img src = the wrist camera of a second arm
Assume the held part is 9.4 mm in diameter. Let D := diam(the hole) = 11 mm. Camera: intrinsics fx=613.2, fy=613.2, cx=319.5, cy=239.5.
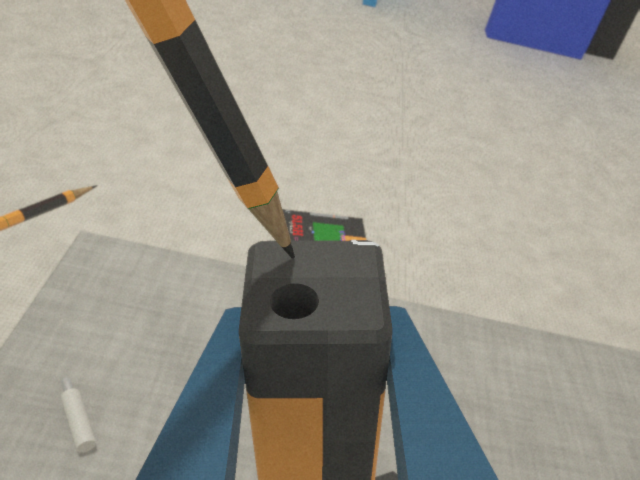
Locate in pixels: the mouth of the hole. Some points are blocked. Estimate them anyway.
(294, 300)

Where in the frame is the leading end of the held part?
(293, 257)

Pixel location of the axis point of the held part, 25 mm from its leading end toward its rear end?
(253, 183)

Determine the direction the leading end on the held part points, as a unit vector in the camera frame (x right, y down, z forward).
[0.30, 0.64, 0.70]

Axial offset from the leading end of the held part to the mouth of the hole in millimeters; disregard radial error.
0.6 mm

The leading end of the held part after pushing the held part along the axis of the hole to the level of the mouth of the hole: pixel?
(293, 258)

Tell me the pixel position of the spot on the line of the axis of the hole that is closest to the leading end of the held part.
(294, 299)

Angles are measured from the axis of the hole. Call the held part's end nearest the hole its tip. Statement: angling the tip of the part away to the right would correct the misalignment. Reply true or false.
false

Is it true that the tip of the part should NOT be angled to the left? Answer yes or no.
no

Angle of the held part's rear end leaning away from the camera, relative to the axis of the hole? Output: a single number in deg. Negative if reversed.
-5.6

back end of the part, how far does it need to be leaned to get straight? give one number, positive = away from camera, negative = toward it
+5.6°

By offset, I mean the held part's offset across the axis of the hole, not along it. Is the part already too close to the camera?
No
